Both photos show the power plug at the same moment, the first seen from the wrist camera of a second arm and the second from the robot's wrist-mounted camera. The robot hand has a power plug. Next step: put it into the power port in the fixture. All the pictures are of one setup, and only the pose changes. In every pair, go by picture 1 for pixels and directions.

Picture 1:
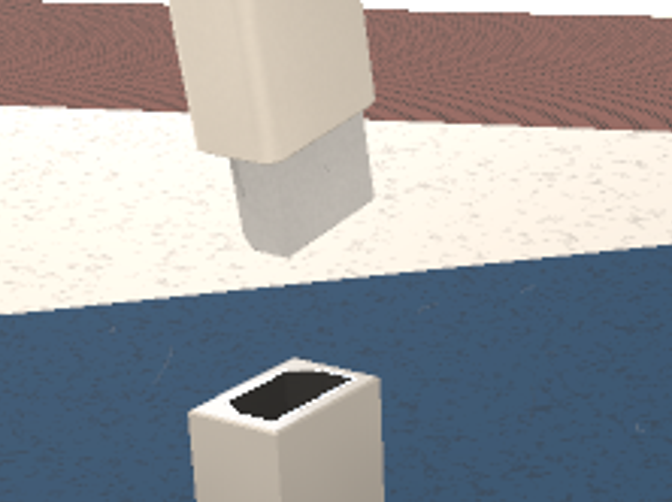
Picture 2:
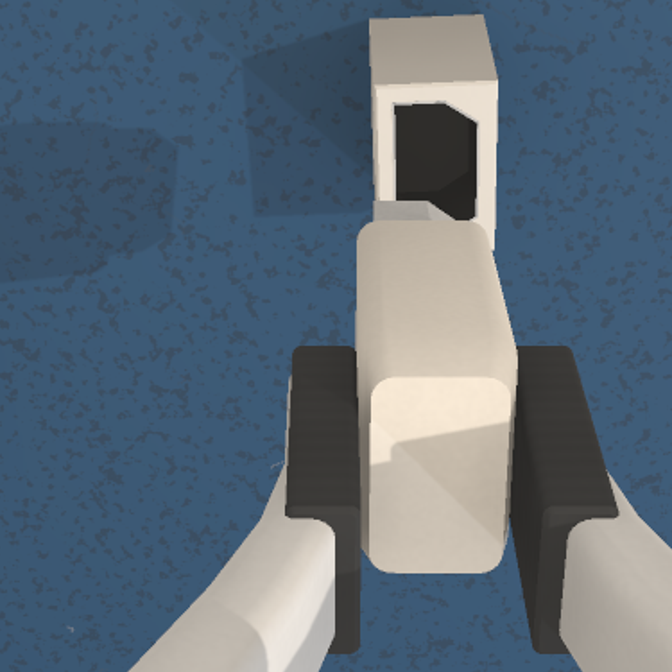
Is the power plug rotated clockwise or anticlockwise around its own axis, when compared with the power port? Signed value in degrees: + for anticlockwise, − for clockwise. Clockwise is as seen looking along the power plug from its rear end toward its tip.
-2.4
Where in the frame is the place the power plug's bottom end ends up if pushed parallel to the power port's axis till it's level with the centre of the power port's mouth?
(312, 394)

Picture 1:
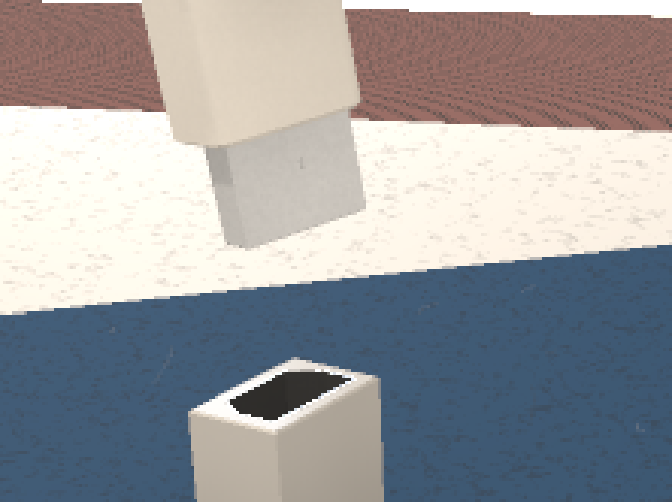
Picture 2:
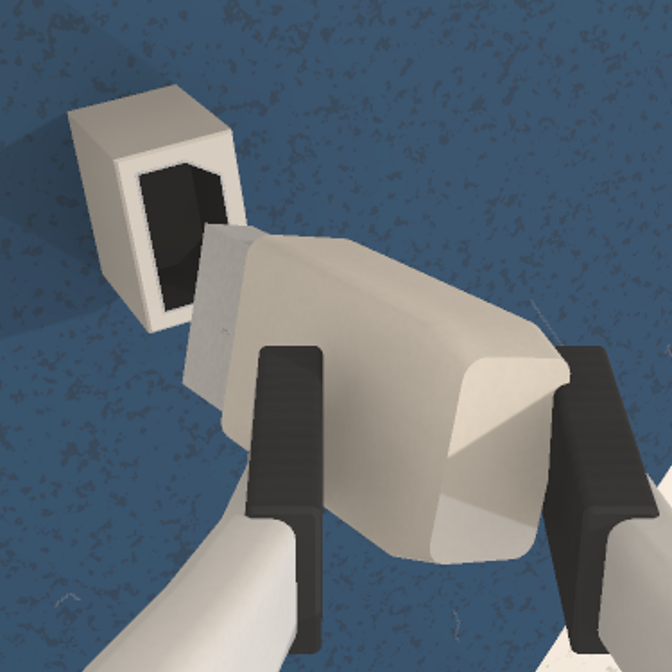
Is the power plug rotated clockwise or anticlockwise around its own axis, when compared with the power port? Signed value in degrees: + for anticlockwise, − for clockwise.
-21.0
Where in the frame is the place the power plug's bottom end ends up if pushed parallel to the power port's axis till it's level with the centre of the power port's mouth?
(299, 398)

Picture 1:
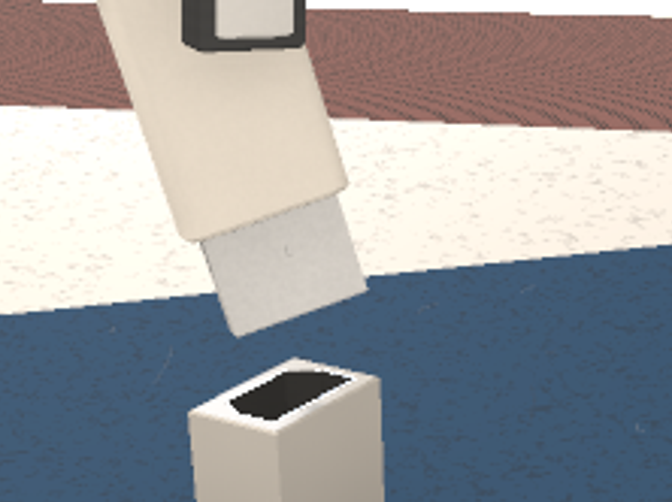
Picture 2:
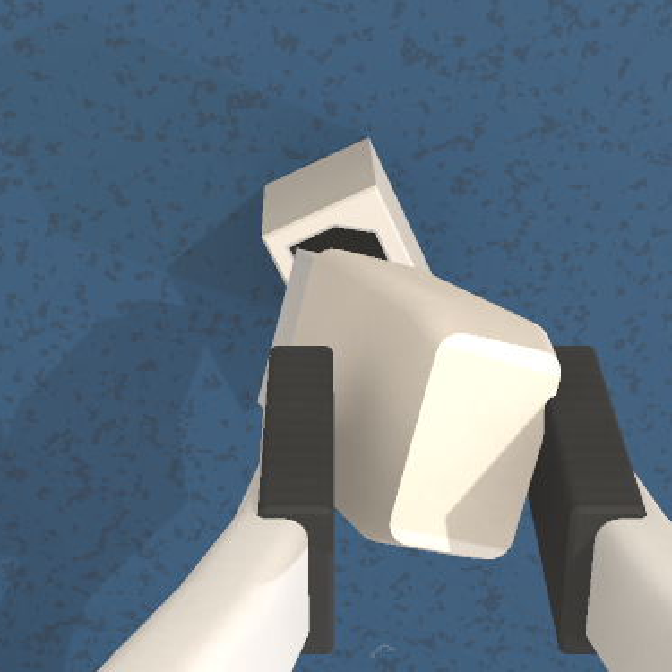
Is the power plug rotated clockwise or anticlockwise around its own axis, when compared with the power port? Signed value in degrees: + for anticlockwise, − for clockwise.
-41.7
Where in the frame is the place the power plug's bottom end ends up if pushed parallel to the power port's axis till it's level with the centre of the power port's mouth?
(302, 405)
